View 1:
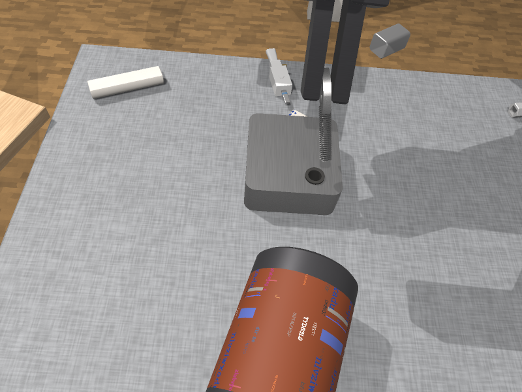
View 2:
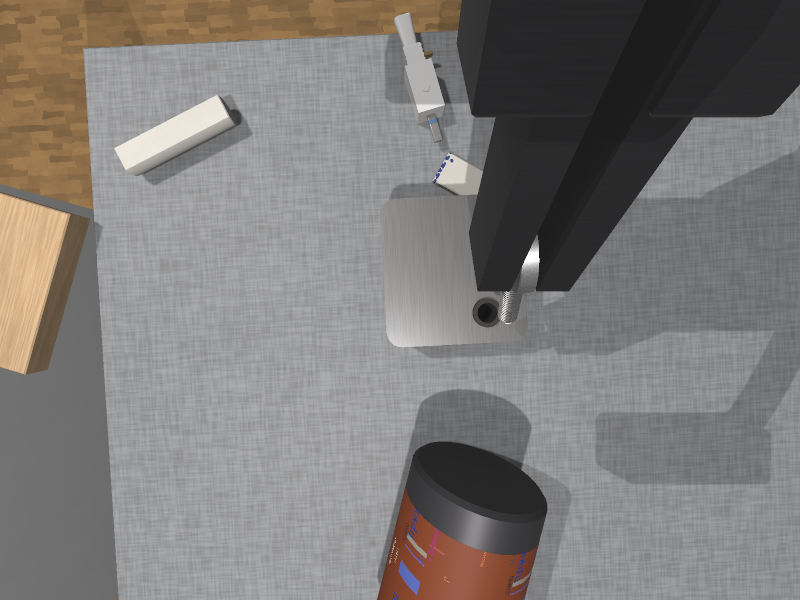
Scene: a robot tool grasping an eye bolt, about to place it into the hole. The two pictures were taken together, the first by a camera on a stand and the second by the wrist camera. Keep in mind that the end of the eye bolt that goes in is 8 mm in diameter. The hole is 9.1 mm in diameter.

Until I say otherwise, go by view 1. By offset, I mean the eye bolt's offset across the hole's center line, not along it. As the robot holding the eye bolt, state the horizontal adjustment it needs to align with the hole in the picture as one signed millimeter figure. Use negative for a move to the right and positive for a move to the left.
+3.5 mm

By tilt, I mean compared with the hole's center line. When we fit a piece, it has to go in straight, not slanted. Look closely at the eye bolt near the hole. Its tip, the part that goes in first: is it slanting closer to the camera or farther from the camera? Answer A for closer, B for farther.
A

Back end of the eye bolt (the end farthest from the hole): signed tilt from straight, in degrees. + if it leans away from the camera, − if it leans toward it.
29°

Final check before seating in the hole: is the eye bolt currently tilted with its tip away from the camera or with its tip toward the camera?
It is tilted with its tip 29° toward the camera.

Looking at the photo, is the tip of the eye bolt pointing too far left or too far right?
It's pointing too far right.

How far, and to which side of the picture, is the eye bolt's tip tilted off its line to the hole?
17° to the right
